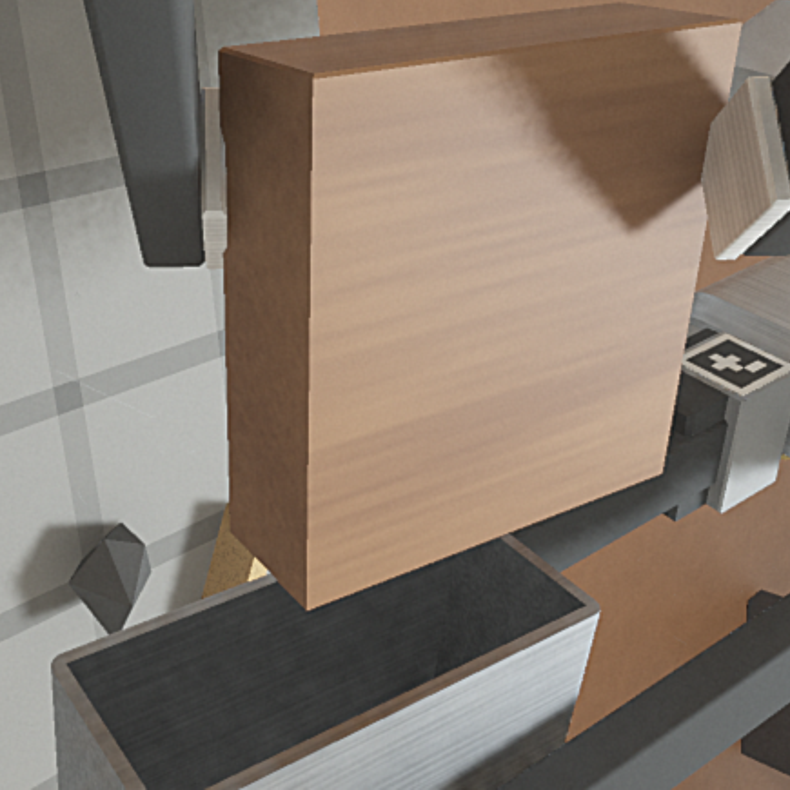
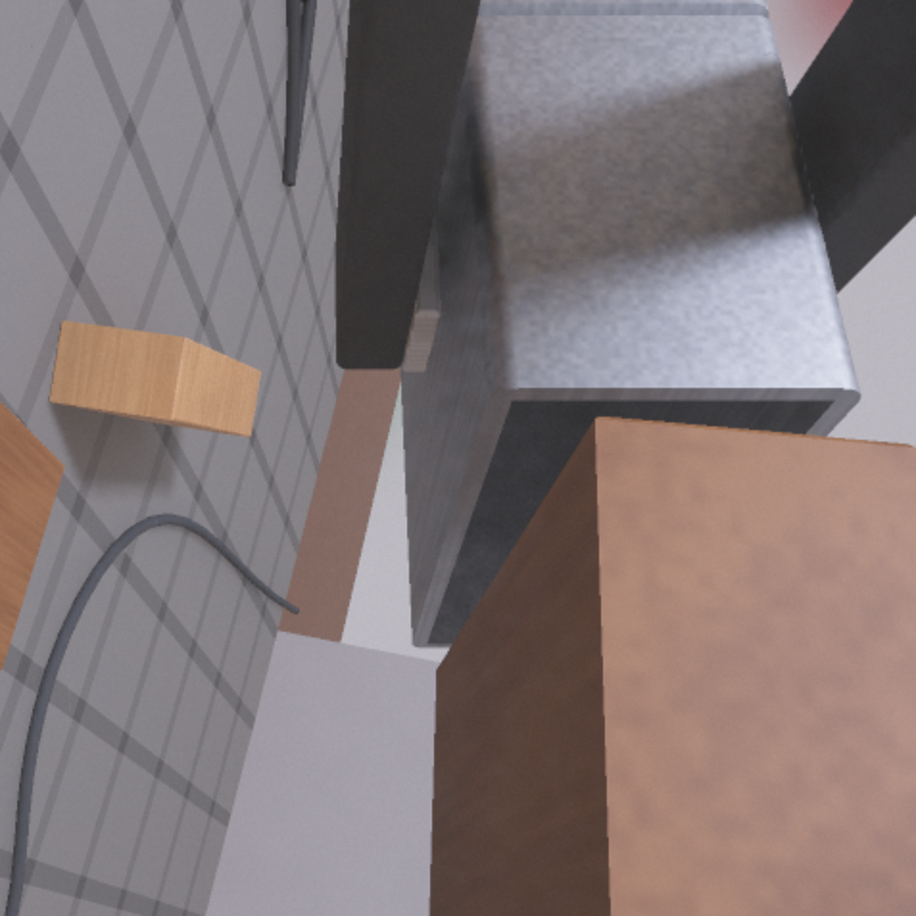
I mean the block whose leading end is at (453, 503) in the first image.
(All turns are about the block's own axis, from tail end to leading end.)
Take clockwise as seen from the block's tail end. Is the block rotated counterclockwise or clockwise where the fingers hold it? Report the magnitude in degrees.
Counterclockwise, 29 degrees
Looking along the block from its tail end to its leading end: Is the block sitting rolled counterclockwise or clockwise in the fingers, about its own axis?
Counterclockwise
